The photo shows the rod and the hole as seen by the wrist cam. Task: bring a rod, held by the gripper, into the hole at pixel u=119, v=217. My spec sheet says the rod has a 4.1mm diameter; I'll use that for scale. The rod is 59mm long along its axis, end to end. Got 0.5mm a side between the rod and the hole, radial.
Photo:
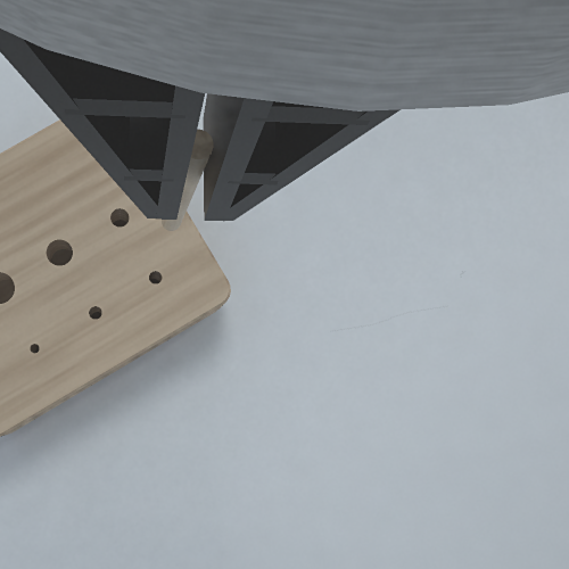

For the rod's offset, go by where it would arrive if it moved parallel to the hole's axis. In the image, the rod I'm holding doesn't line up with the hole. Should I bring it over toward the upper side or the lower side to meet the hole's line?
upper
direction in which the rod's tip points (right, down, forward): [-0.08, -0.01, 1.00]
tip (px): [171, 221]
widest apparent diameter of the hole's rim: 19 px
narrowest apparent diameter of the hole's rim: 18 px
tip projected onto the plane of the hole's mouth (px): [160, 266]
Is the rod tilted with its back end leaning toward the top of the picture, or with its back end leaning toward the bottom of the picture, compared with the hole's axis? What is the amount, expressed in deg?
down, 2°
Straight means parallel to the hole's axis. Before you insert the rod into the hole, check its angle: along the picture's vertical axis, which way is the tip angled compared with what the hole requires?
Up
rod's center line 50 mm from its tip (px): [192, 160]
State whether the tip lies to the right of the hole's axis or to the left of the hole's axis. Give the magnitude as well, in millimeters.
right, 11 mm
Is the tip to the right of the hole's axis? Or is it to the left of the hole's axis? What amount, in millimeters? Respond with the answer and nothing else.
right, 11 mm
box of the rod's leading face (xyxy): [161, 211, 181, 230]
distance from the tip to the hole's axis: 17 mm
